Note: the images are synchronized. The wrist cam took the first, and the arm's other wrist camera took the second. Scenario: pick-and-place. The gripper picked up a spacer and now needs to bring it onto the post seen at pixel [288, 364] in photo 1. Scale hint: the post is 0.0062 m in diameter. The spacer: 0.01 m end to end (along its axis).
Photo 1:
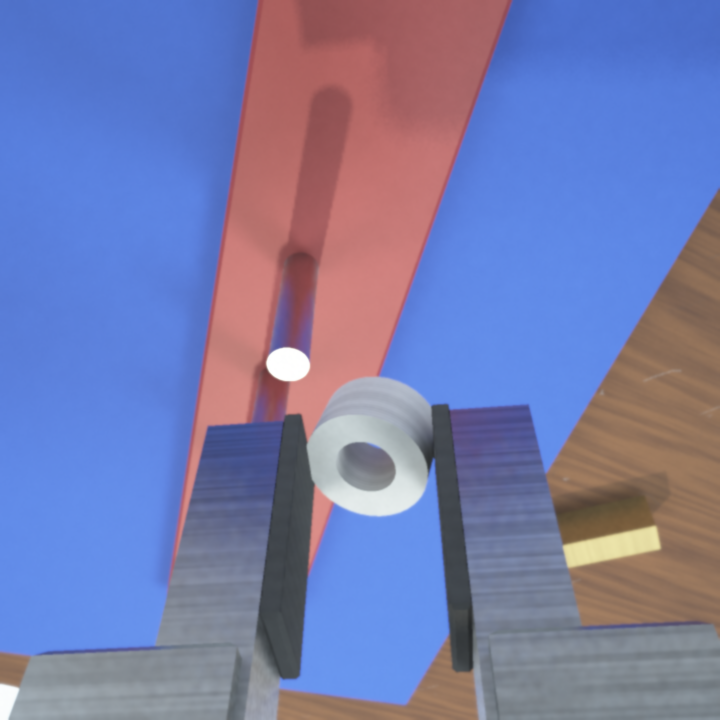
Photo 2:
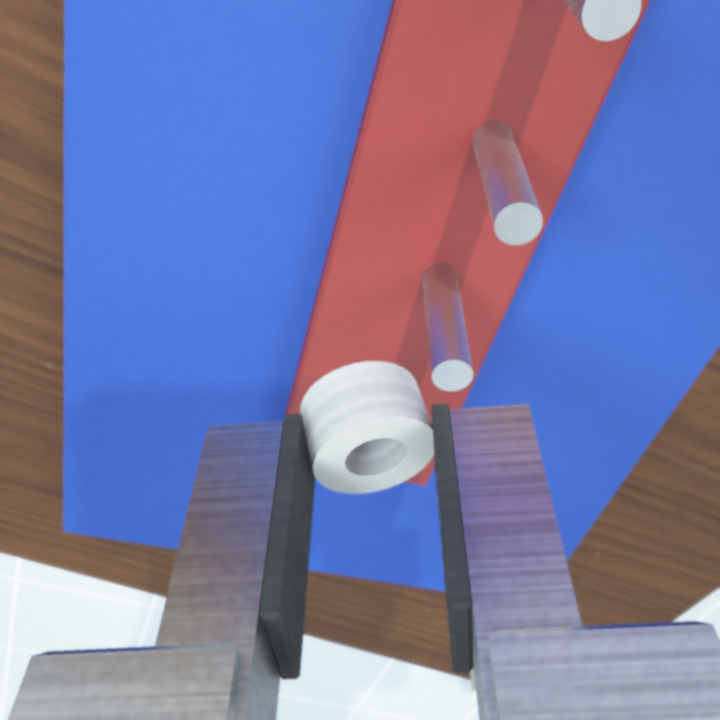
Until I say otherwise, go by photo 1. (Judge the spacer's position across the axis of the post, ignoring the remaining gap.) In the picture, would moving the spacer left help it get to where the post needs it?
Yes
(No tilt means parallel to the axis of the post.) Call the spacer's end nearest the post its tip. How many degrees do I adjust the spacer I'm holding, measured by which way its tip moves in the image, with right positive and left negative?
-14°
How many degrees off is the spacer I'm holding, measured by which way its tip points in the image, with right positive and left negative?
14°
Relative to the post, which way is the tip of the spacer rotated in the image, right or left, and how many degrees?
Right, 14 degrees
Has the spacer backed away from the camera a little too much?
Yes
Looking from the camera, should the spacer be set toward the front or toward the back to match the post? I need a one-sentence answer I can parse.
It should be set toward the front.
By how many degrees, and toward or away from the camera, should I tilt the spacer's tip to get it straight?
8 degrees, toward the camera.
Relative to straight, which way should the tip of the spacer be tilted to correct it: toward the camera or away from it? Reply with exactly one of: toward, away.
toward
